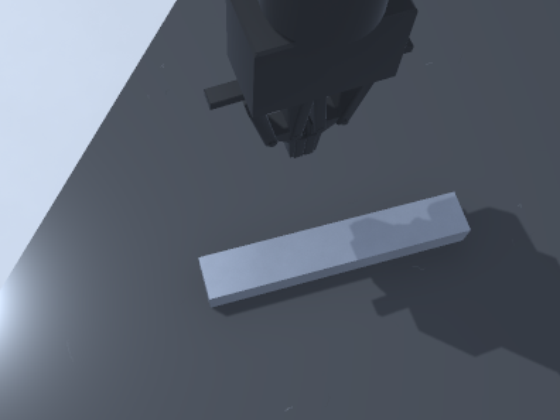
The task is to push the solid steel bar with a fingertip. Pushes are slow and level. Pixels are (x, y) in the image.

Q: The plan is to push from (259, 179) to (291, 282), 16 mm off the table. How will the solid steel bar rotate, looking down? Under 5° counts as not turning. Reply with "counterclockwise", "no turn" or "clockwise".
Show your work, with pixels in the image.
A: In the image, it goes mostly down.
The center of mass is at (334, 248).
The push's line passes left of the center of mass.
Pushing down, left of the center of mass, turns it counterclockwise.
Answer: counterclockwise
